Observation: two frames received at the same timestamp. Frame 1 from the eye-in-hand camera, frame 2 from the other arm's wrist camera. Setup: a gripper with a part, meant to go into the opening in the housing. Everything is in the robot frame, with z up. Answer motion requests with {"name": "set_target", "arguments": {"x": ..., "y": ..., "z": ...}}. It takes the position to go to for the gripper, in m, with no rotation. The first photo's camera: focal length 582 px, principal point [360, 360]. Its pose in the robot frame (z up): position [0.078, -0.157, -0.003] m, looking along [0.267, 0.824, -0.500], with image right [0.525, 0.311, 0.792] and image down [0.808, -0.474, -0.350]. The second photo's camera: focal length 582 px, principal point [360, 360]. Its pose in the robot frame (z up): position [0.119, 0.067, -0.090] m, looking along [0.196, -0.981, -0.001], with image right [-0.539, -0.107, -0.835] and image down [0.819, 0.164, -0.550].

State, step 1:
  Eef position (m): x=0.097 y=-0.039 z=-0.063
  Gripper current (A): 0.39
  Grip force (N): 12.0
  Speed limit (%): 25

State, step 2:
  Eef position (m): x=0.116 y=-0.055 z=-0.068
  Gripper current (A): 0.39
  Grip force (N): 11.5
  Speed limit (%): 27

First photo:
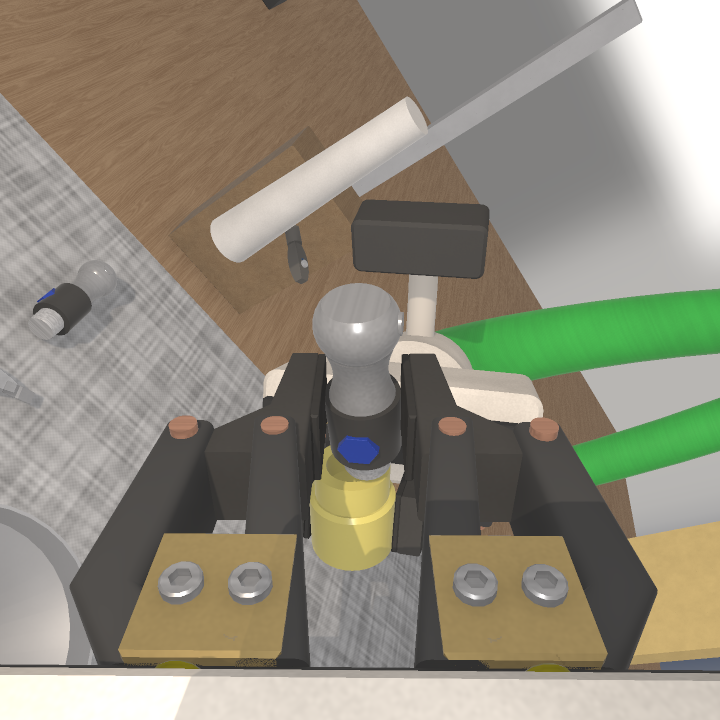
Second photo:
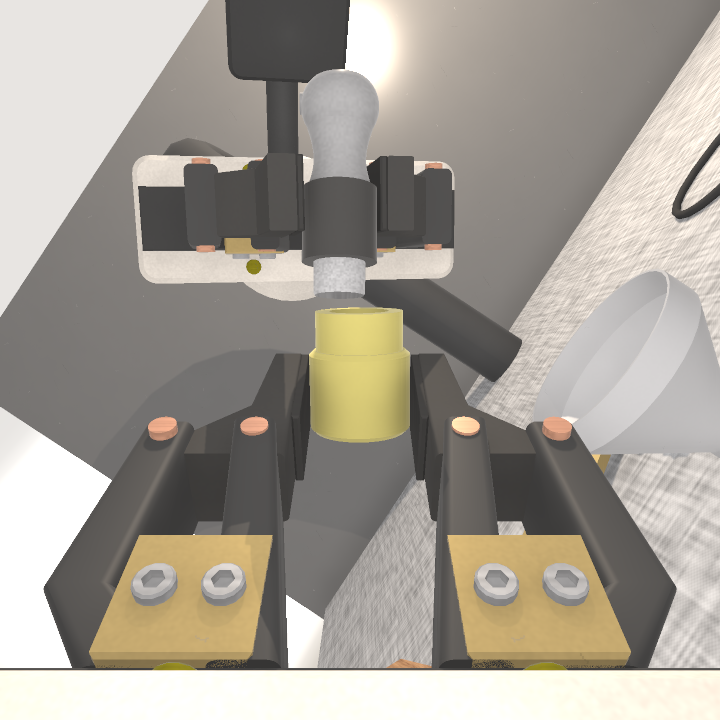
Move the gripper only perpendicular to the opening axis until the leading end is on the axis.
{"name": "set_target", "arguments": {"x": 0.114, "y": -0.053, "z": -0.072}}
